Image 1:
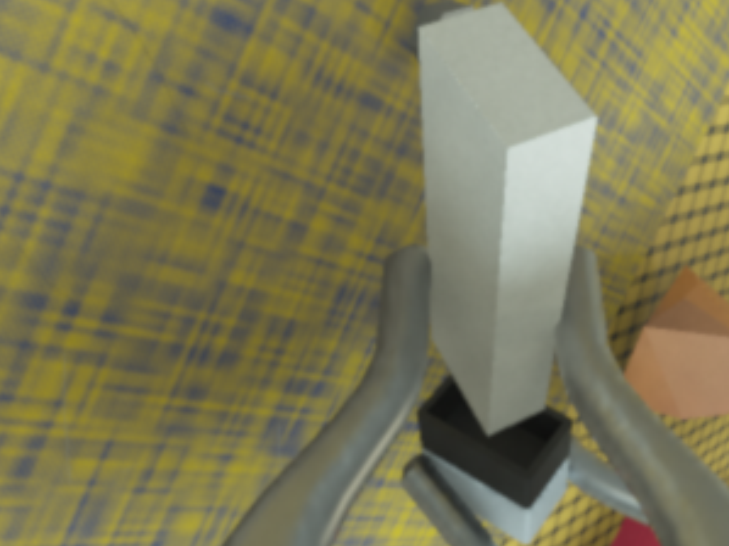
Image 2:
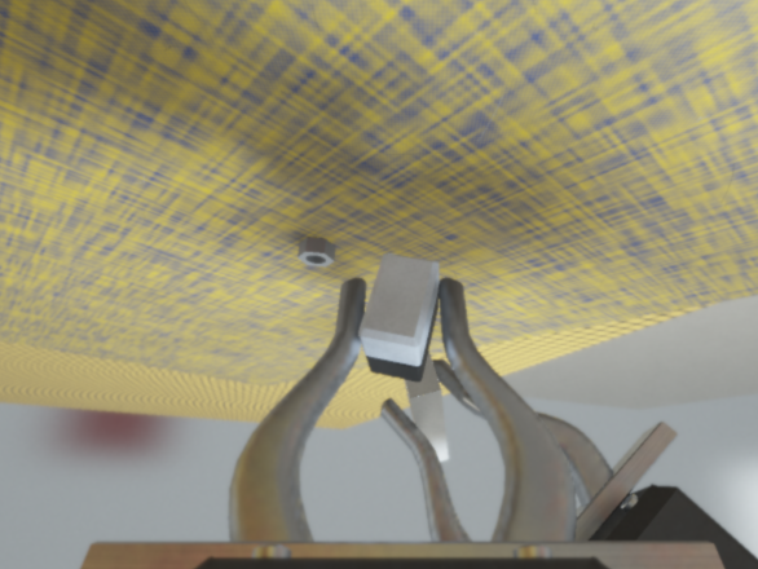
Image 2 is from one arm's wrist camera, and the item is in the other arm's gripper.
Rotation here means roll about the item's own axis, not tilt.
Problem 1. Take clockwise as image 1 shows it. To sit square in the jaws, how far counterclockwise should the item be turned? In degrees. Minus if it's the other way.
-27
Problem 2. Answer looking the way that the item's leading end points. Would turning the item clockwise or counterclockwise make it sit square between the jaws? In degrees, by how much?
clockwise, 27°
